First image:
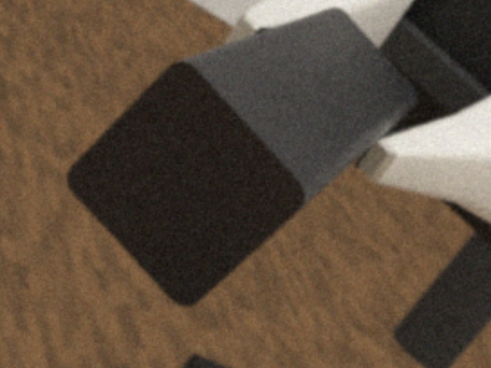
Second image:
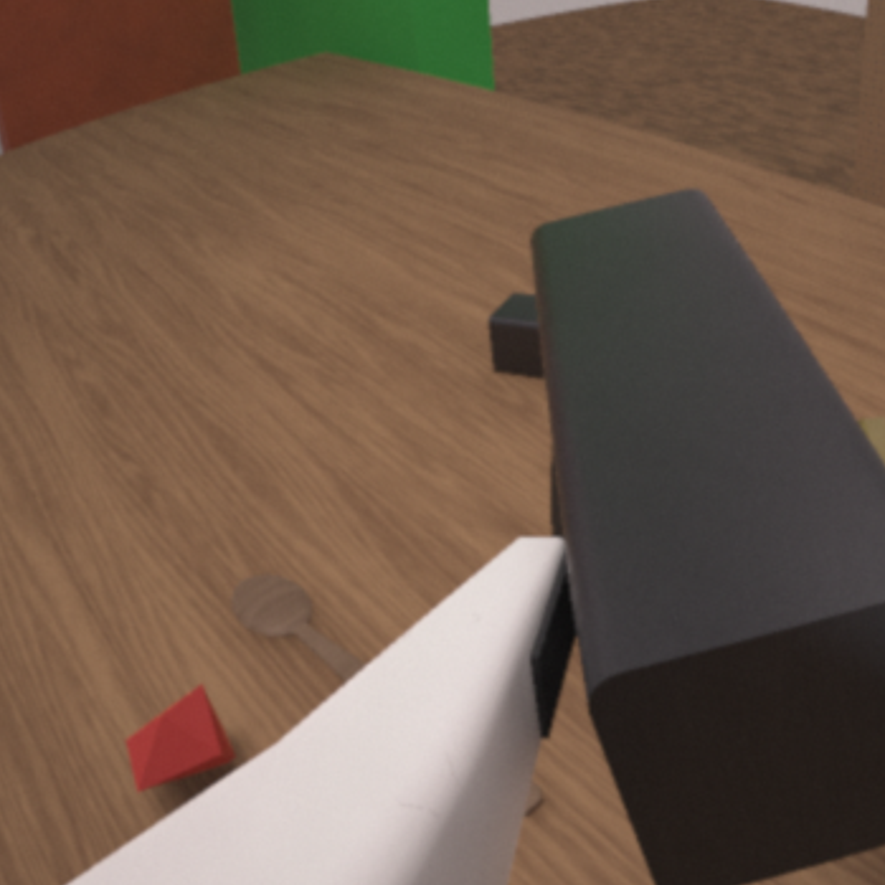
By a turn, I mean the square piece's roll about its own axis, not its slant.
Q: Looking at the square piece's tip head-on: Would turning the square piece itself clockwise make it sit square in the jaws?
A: no
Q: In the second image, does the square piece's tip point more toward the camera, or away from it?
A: away
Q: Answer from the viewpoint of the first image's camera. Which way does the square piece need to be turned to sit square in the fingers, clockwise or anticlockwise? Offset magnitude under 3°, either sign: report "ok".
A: anticlockwise
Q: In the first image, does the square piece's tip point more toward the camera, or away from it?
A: toward
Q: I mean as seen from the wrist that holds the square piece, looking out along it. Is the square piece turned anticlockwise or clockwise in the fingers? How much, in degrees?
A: 9.1° anticlockwise
